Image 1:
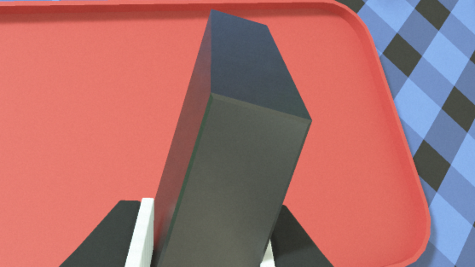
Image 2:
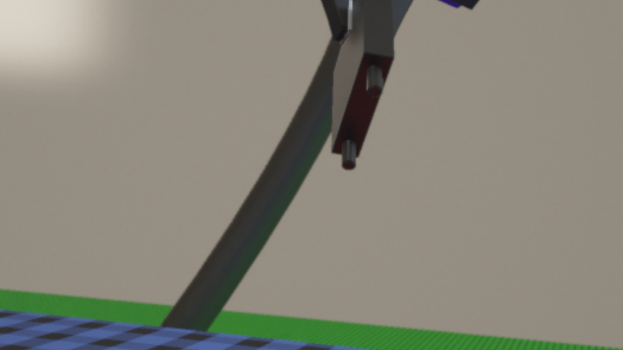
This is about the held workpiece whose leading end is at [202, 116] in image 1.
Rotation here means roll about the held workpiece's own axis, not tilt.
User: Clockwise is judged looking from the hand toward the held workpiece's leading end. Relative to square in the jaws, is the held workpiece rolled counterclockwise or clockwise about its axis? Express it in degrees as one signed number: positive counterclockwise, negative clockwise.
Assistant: -14
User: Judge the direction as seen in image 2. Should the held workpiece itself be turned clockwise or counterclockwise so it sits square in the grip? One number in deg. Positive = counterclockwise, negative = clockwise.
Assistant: -14
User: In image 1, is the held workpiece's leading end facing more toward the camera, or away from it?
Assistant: Away
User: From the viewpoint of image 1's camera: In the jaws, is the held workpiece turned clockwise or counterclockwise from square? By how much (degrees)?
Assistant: Clockwise, 14°
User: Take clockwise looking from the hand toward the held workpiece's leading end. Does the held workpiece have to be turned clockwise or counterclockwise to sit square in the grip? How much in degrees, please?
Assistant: Counterclockwise, 14°
